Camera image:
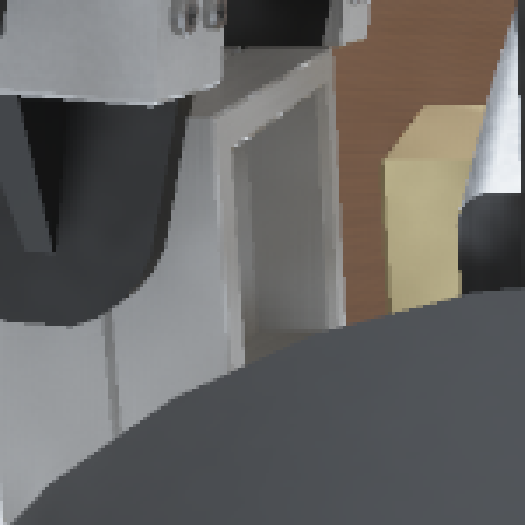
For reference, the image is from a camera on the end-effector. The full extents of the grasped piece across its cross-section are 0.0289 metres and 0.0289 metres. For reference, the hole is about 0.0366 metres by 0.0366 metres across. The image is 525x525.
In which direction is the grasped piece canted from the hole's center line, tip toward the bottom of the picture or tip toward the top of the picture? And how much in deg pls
0°

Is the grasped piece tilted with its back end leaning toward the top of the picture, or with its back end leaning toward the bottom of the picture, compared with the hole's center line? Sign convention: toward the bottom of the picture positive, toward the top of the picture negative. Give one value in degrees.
0

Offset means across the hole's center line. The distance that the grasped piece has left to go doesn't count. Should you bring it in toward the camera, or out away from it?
In toward the camera

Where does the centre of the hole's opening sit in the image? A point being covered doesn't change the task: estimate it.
[293, 254]

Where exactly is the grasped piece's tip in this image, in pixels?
[405, 227]

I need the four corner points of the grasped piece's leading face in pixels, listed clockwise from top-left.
[419, 111], [426, 280], [389, 360], [379, 164]

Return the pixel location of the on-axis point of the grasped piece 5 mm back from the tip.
[440, 227]

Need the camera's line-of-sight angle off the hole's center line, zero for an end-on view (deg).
73°

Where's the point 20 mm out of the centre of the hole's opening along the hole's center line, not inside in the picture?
[444, 254]

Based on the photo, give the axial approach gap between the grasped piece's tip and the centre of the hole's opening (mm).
12 mm

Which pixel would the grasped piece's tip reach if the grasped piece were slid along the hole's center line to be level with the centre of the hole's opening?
[320, 228]
